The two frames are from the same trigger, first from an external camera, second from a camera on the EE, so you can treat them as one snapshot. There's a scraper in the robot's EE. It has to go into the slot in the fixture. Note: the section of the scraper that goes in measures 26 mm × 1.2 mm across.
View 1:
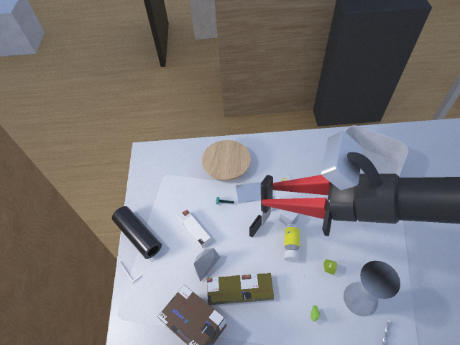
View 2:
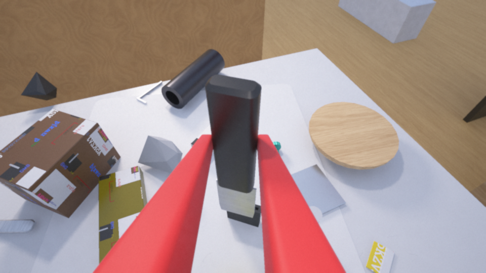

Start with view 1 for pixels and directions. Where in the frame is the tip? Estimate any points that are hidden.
[266, 219]

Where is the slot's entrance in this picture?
[255, 221]

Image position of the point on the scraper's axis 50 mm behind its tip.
[266, 204]

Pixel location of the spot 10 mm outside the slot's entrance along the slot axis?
[255, 219]

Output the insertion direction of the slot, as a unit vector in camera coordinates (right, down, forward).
[0.04, 0.57, 0.82]

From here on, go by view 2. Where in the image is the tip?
[236, 213]

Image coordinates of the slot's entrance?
[243, 204]

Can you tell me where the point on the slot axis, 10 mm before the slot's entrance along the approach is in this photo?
[243, 199]

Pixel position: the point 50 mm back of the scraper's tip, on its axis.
[235, 175]

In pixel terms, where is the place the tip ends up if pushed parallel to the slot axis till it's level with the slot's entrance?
[237, 226]

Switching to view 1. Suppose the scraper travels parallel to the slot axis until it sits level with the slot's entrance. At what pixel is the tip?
[266, 227]

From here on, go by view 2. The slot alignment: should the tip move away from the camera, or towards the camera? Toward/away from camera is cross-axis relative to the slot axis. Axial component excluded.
away

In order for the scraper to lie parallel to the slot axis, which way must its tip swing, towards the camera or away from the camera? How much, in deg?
away, 2°

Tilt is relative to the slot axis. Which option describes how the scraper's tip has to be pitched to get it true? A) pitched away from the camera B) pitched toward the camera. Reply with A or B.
A

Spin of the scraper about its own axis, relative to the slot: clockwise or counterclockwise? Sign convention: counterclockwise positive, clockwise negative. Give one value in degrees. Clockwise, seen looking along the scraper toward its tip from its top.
2

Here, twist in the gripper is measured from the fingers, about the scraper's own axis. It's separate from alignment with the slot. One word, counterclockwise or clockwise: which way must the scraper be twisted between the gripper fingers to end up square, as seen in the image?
counterclockwise

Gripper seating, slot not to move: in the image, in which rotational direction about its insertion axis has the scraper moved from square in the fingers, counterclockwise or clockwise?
Clockwise

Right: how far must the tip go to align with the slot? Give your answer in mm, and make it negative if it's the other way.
5.6
